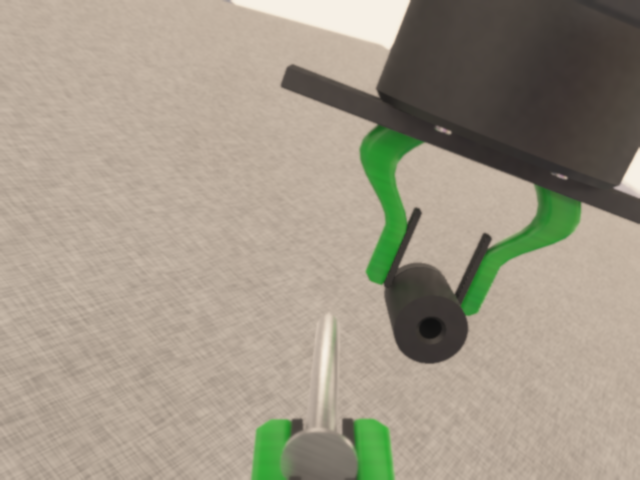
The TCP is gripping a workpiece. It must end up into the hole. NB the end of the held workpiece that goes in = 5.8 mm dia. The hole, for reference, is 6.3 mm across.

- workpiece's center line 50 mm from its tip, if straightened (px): (332, 422)
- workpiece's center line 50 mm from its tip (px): (321, 421)
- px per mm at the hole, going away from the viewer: 3.3
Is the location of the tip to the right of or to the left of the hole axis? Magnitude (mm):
left, 25 mm
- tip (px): (329, 312)
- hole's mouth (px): (431, 330)
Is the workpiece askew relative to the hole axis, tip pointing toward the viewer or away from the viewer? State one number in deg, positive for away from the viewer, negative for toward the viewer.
0.6
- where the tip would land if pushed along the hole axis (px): (328, 301)
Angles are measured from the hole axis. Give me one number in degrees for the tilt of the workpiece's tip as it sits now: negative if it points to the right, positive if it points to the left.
-2.2°
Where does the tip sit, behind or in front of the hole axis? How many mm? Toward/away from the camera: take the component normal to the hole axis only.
in front, 14 mm
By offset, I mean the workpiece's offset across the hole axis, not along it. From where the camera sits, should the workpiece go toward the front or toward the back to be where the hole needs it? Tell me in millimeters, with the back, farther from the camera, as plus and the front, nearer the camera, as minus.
+14 mm
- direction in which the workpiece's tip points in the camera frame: [0.04, -0.29, 0.96]
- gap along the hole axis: 7 mm
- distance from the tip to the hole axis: 29 mm
